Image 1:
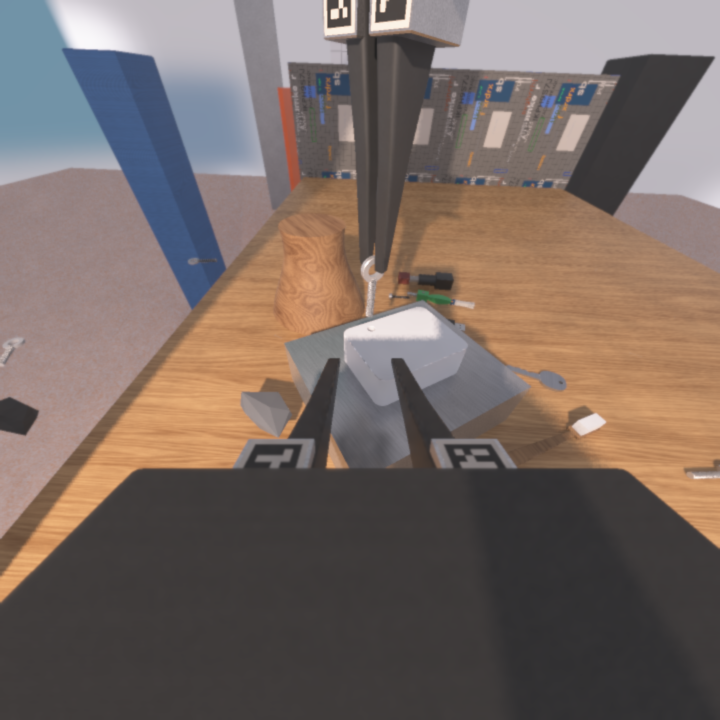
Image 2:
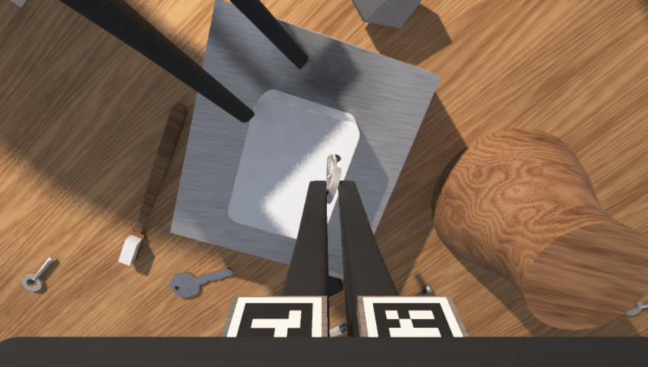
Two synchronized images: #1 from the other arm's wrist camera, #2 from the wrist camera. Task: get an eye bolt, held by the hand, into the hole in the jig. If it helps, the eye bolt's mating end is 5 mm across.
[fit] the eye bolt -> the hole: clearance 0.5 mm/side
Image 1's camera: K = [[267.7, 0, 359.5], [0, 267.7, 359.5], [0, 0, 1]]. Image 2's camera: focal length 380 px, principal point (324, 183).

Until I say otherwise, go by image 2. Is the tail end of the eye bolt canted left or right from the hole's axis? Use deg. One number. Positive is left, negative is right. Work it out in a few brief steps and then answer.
Tip at (331, 159)
30 mm back along its center line: (331, 182)
If it were straight, that would be at (333, 181)
The difference has a component of 1.4 px left
At about 2.39 px/mm, that's 1.4 / 2.39 = 0.6 mm
Its tail end leans asin(0.6 / 30) = 1° that way, so its tip points right
=> 1

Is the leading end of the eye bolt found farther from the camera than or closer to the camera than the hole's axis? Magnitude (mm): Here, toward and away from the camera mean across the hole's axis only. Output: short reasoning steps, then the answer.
Image 2: tip at (331, 159), hole at (335, 160)
Image 1: tip at (369, 314), hole at (371, 328)
Let g be the gap along the axis, d the offset away from image 2's camera, and s the offset to the right in image 2
s ≈ -2.0 mm
In image 2 it looks -0.7 mm out along the axis: 0.32 g + 0.95 d + 0.01 s = -0.7
In image 1 it looks 9.2 mm out along the axis: 0.78 g + 0.51 d + 0.35 s = 9.2
Solving: g = 16.9 mm, d = -6.4 mm
=> Closer, 6.4 mm

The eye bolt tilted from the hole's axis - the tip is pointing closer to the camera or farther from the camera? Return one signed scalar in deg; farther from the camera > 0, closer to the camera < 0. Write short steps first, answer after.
If it were straight, the eye bolt would be seen about 18° from end-on
It's seen about 19° from end-on
Its tail end leans 19 - 18 = 1° farther from the camera, so its tip points closer to the camera
=> -1

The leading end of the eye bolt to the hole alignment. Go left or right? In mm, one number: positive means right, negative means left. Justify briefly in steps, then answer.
Tip at (331, 159), hole at (335, 160)
Gap along the axis ≈ 16.9 mm
Pushed straight in, it lands at (331, 148)
Its miss has a component of 3.8 px left
Scale that way ≈ 1.87 px/mm
Offset = 3.8 / 1.87 = 2.0 mm
=> 2.0
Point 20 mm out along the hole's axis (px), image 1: (373, 305)
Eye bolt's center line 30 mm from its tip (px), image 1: (373, 274)
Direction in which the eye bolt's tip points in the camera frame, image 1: [-0.05, 0.70, 0.71]
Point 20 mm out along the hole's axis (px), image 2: (337, 173)
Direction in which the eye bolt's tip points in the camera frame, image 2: [0.02, -0.38, 0.92]
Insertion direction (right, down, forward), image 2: [0.00, -0.38, 0.93]
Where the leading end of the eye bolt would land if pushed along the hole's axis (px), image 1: (368, 334)

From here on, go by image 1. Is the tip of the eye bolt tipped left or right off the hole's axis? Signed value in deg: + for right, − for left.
-1

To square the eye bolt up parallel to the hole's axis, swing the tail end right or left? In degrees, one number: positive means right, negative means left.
-1
